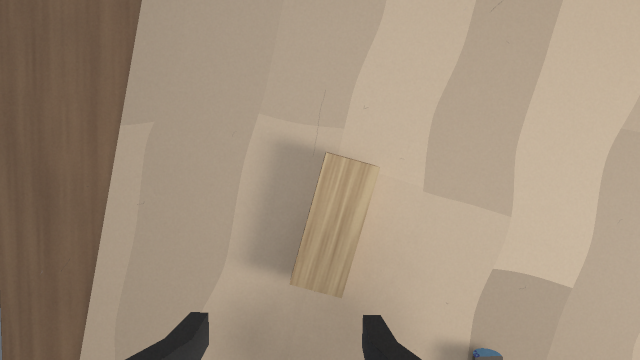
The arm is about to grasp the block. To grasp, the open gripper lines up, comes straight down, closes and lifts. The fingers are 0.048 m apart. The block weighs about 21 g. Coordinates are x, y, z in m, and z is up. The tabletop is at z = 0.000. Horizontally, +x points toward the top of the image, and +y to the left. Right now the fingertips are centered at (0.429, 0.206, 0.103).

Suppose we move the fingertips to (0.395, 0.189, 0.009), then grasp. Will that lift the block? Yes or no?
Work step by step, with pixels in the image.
Open fingertips: (288, 306) and (373, 307)
Their height above the table: 0.009 m
Way in: clear.
Between the pads: nothing. They close 0.003 m to the side of it.
Answer: No

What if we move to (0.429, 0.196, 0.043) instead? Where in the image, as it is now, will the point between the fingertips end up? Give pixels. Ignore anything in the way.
(317, 266)

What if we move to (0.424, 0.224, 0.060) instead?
(251, 291)

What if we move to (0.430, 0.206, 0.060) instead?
(293, 278)

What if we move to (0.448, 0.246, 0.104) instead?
(154, 274)

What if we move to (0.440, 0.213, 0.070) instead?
(273, 263)

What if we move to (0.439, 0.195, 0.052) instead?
(319, 251)

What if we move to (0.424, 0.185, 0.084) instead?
(349, 317)
